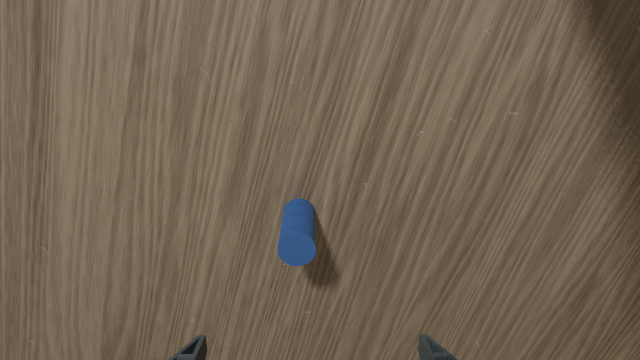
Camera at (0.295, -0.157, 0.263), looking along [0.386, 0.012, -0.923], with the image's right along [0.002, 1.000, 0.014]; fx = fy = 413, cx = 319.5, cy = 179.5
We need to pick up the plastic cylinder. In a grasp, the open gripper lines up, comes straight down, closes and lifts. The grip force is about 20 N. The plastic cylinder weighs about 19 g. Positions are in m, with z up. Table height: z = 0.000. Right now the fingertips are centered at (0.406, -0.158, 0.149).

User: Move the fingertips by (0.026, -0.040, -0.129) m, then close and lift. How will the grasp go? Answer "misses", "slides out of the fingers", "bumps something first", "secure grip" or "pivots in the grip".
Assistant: bumps something first

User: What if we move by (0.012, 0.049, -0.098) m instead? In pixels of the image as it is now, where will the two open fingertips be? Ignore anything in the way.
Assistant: (331, 232) and (459, 232)

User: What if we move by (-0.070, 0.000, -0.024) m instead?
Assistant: (201, 133) and (421, 134)
